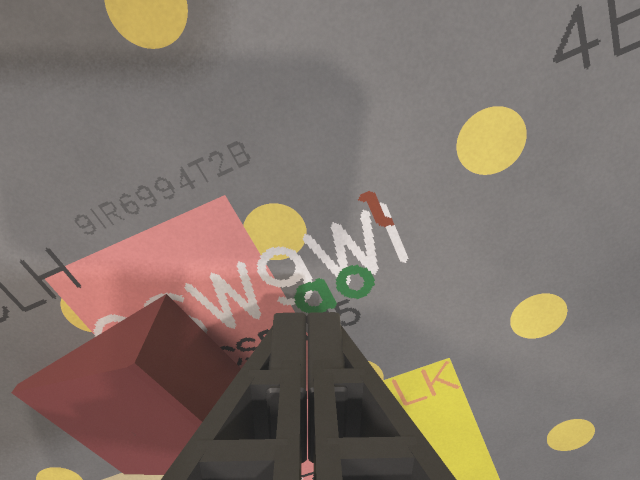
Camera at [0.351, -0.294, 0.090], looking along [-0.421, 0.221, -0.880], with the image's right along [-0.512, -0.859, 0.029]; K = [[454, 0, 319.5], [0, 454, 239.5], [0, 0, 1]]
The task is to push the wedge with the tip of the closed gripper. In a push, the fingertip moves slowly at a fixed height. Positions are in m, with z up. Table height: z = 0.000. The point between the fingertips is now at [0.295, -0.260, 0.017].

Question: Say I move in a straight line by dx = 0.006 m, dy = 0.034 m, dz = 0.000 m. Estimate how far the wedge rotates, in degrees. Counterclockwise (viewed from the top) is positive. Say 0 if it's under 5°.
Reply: 12
